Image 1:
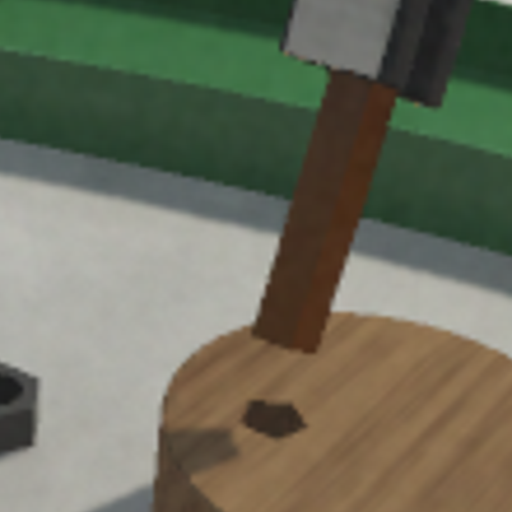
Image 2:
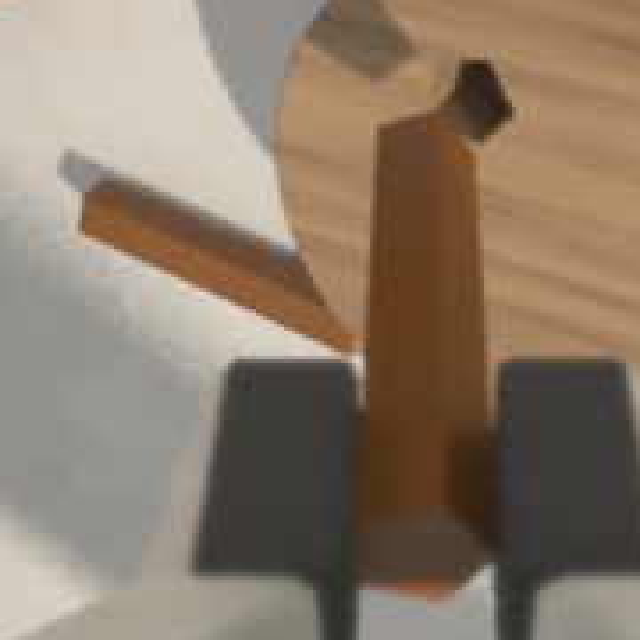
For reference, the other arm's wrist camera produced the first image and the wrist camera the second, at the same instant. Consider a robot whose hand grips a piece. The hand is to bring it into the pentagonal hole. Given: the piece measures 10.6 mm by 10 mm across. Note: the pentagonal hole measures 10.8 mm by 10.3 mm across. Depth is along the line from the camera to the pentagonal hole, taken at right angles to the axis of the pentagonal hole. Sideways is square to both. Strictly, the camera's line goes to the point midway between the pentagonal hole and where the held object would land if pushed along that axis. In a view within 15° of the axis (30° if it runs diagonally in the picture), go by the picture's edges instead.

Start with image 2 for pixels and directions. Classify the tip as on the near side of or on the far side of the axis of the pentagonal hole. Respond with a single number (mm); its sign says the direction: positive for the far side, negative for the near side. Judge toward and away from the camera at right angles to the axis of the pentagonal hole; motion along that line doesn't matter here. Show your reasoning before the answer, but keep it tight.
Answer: Image 2: tip at (421, 154), pentagonal hole at (469, 100)
Image 1: tip at (281, 342), pentagonal hole at (272, 418)
Let g be the gap along the axis, d the offset away from image 2's camera, and s the offset to the right in image 2
s ≈ 0.0 mm
In image 2 it looks 7.2 mm out along the axis: 0.59 g + 0.81 d = 7.2
In image 1 it looks 11.3 mm out along the axis: 0.83 g - 0.48 d + 0.3 s = 11.3
Solving: g = 13.2 mm, d = -0.7 mm
So: -0.7
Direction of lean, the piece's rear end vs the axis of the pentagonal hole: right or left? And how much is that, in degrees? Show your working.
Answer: Tip at (421, 154)
50 mm back along its center line: (419, 530)
If it were straight, that would be at (132, 480)
The difference has a component of 239.6 px right
At about 13.71 px/mm, that's 239.6 / 13.71 = 17.5 mm
Its rear end leans asin(17.5 / 50) = 20° that way, so its tip points left
So: 20° right
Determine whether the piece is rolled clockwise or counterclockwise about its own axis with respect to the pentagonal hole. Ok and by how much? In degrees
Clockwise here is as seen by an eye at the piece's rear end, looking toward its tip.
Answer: 4° counterclockwise
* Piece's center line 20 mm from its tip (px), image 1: (321, 213)
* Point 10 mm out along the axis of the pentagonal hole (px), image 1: (280, 363)
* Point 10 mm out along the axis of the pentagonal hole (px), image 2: (430, 143)
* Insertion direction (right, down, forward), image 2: [0.42, -0.62, 0.66]
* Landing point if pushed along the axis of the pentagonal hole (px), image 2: (473, 96)
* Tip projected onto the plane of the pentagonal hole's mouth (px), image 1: (270, 415)
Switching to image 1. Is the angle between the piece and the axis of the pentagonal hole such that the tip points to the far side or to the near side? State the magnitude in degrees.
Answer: 23° to the near side
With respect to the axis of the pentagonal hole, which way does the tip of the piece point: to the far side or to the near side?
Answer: Near side
